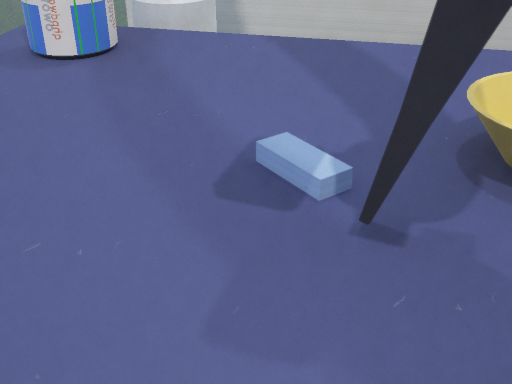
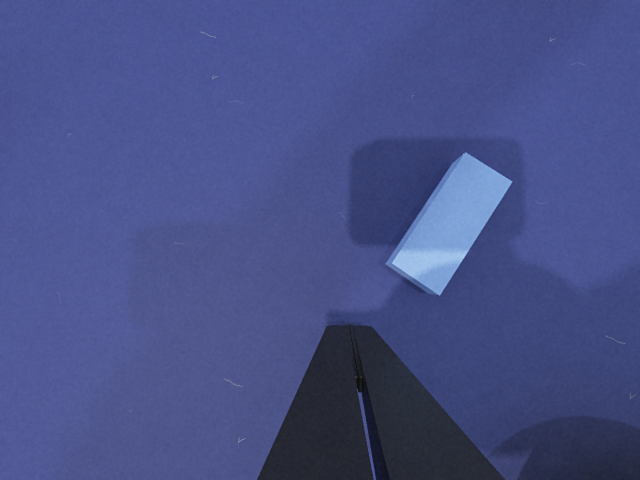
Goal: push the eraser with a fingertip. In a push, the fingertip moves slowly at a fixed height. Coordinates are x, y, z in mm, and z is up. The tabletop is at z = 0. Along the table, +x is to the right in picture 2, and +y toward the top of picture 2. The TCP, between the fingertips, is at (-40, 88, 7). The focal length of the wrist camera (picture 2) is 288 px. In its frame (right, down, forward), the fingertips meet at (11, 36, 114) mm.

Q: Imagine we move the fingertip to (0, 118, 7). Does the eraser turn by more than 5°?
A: Yes
